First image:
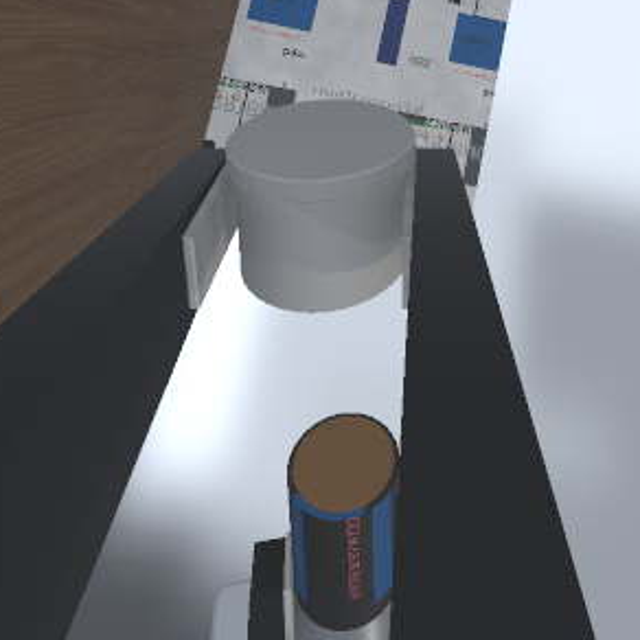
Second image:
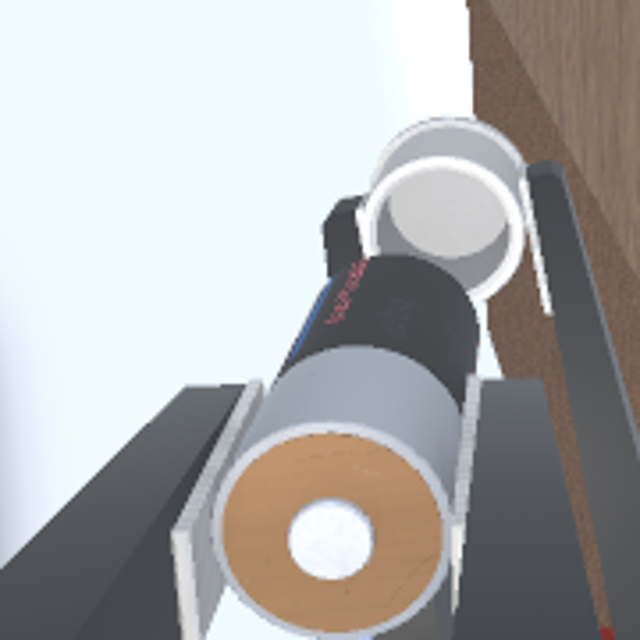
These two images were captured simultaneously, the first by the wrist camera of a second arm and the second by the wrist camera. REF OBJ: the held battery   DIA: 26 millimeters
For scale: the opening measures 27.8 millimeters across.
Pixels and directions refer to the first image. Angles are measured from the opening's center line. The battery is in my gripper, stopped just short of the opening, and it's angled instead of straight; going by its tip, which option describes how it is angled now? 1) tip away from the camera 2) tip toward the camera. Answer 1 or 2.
2
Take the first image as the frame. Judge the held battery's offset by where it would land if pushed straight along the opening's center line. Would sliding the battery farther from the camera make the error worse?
Yes
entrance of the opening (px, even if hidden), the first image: (326, 256)
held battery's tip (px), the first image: (343, 460)
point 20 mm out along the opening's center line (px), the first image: (328, 341)
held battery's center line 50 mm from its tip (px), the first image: (350, 623)
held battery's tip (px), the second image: (394, 333)
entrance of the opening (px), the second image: (442, 235)
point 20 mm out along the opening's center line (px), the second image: (434, 274)
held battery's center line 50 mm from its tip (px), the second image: (332, 535)
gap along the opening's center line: 57.4 mm
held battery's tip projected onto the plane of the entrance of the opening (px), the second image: (429, 205)
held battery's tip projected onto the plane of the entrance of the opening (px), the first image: (337, 236)
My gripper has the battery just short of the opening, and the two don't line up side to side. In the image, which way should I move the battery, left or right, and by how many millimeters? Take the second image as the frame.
Right, 4.2 mm
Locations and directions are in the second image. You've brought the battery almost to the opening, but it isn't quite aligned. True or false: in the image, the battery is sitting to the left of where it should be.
True
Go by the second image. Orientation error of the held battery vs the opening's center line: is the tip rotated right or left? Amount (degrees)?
right, 1 deg
